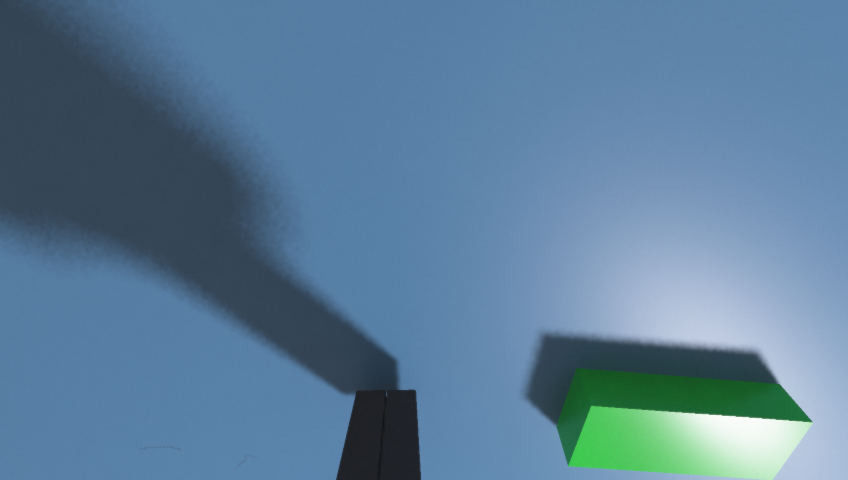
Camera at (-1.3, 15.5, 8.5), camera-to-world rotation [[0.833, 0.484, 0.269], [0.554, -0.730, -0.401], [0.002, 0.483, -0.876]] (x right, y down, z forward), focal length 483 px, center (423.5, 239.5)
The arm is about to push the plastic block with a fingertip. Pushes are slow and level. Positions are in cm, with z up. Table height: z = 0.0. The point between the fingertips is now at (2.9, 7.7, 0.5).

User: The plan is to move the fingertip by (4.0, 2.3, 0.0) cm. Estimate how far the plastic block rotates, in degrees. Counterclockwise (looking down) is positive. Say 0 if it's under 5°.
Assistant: 0
